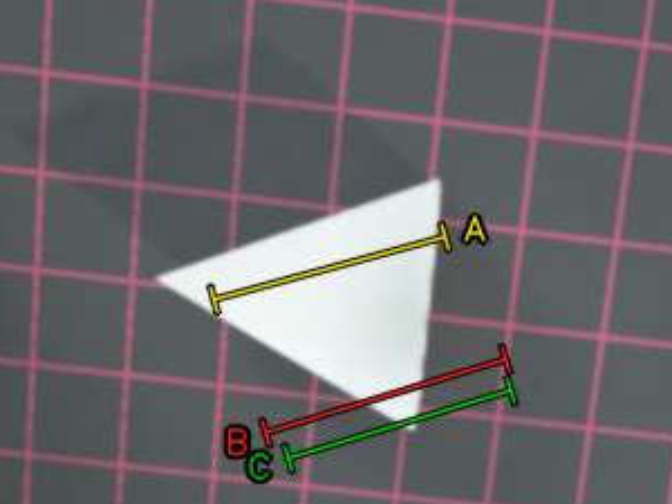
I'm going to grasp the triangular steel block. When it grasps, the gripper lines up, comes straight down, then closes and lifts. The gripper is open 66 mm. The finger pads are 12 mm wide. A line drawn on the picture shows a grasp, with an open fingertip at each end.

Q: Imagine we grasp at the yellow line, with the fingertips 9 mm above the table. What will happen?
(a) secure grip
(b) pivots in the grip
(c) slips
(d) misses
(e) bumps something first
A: e
